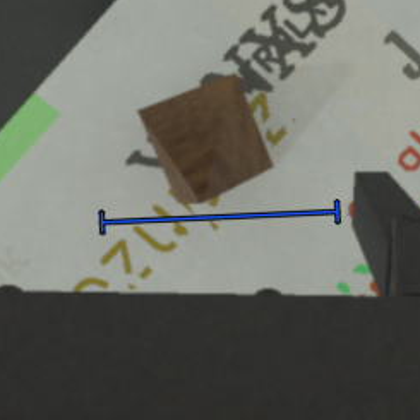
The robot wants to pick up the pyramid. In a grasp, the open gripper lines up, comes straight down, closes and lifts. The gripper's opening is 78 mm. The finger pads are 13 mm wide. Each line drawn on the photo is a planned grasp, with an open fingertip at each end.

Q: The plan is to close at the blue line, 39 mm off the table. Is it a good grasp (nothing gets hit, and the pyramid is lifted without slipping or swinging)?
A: No.
